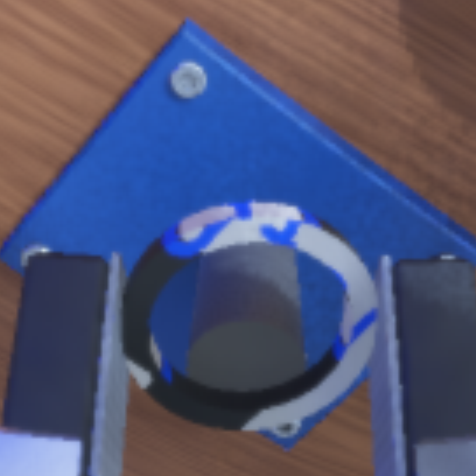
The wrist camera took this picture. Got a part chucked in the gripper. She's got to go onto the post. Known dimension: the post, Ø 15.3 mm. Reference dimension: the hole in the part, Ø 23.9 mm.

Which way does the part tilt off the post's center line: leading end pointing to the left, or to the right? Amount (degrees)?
7 deg left

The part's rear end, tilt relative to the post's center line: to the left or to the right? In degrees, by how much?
7 deg right

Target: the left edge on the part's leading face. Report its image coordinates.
(121, 315)

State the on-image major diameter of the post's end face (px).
120

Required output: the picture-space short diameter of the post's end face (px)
94

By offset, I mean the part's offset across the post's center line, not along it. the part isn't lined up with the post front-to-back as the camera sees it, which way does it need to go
back, away from the camera

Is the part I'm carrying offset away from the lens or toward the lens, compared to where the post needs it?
It's offset toward the lens.

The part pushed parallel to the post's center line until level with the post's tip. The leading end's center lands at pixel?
(247, 305)

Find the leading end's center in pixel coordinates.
(247, 313)

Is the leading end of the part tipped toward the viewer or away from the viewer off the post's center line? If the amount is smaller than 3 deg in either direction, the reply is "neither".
neither

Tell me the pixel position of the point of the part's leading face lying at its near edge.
(249, 201)
